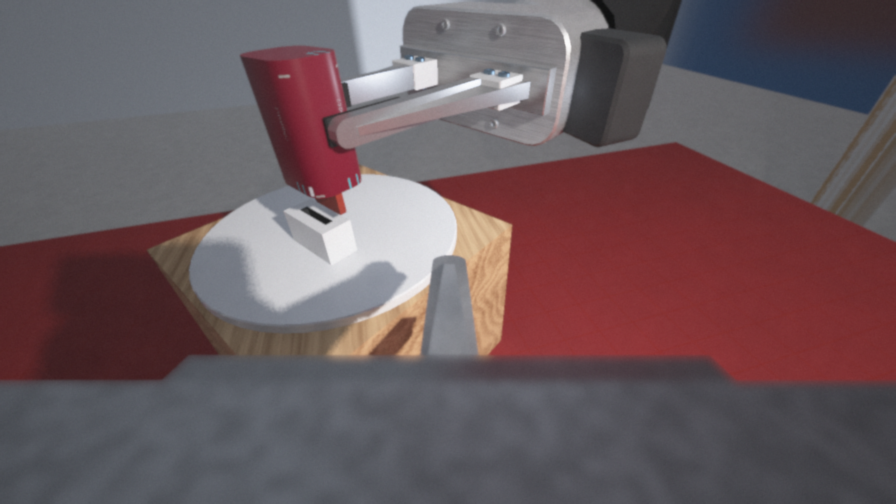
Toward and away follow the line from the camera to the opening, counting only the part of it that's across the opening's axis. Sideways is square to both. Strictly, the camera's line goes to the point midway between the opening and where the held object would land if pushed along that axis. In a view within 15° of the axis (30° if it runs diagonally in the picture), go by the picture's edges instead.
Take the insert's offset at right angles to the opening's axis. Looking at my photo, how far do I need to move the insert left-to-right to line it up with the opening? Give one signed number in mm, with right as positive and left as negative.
-7 mm

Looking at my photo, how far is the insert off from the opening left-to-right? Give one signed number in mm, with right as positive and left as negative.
+7 mm

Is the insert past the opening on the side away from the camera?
No

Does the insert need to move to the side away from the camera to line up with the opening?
Yes

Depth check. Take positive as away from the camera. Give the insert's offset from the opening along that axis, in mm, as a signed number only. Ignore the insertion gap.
-5
